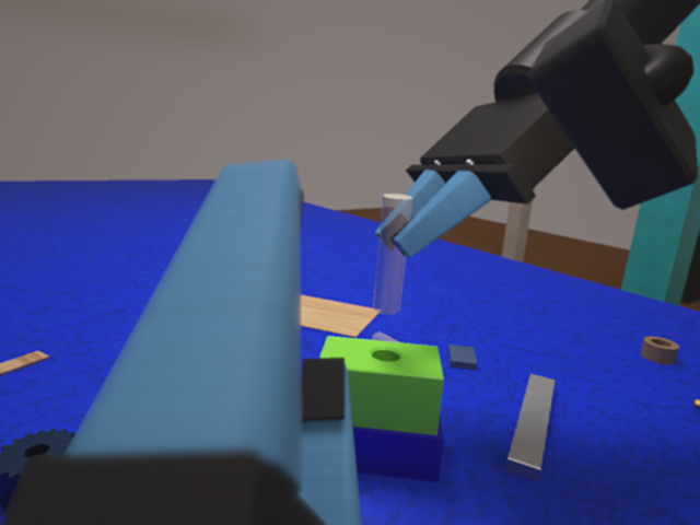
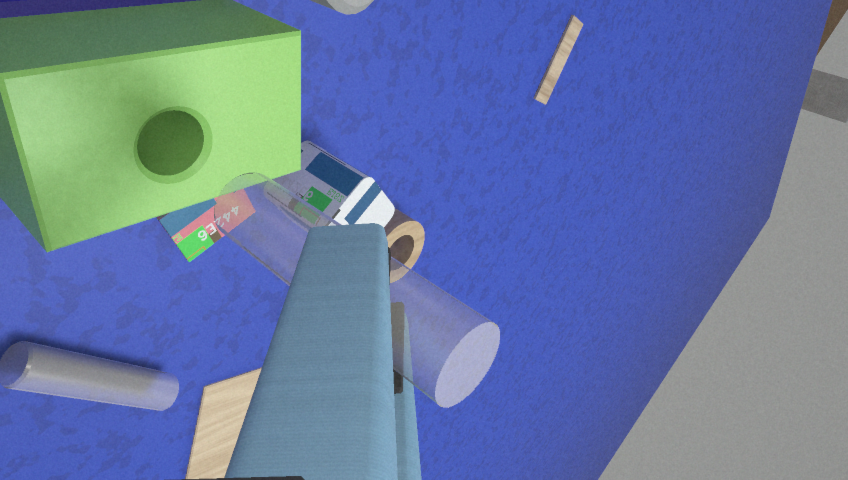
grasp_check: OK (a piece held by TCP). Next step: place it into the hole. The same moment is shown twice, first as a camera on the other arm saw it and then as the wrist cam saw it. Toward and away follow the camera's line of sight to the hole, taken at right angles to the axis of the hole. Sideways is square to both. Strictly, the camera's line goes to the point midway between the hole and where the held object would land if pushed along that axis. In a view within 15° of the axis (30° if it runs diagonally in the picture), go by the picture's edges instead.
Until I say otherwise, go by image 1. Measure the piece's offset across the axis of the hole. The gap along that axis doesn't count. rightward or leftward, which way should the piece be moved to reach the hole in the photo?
rightward

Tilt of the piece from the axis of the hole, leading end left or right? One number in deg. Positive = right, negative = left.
-1.1

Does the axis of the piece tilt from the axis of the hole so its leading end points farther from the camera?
Yes

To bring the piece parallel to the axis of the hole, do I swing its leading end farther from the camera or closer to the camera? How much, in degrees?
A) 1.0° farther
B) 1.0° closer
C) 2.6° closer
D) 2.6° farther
C

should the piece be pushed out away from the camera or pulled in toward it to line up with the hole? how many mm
pulled in toward the camera, 3.8 mm

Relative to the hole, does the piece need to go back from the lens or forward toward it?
Forward toward the lens, 3.8 mm.
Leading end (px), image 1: [386, 309]
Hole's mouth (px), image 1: [386, 353]
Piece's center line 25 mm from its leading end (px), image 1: [390, 266]
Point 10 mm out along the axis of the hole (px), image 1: [387, 337]
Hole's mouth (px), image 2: [175, 146]
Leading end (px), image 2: [244, 204]
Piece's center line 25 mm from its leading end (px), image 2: [317, 256]
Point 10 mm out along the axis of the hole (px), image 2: [198, 163]
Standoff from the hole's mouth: 24.5 mm
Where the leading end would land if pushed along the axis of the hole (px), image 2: [184, 159]
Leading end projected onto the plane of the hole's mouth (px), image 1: [383, 350]

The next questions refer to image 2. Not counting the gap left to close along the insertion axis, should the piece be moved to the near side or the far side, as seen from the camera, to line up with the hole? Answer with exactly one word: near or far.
near
